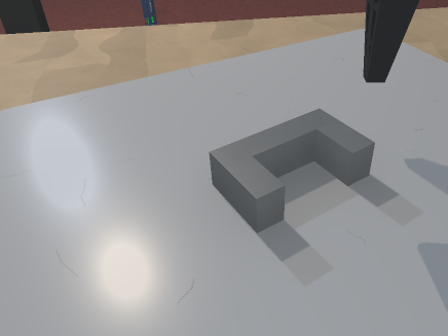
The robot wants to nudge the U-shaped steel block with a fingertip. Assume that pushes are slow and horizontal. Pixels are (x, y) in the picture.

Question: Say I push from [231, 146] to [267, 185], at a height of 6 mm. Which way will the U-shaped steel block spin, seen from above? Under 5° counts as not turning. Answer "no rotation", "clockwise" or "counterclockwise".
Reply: counterclockwise
